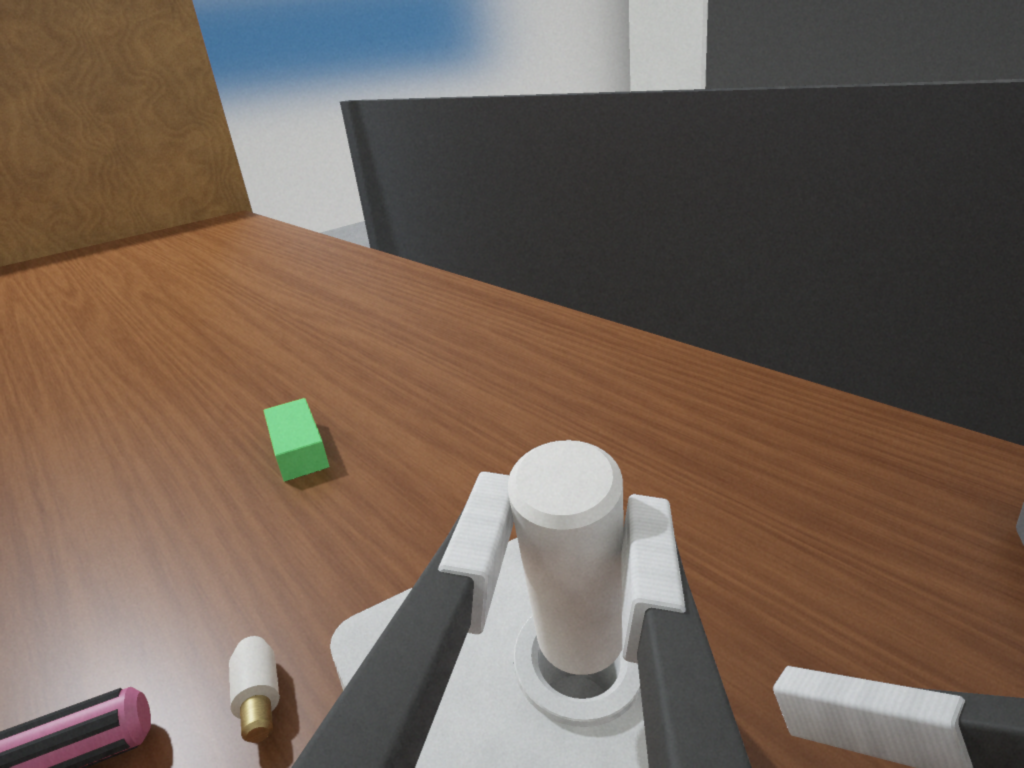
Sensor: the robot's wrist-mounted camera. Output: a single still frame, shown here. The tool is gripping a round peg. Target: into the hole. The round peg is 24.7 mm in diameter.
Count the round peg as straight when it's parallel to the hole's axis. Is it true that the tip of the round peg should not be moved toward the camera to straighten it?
No

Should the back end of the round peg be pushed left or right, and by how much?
Right, 5.2°

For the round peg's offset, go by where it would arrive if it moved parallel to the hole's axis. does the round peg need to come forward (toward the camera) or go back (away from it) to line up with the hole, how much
back, 5 mm
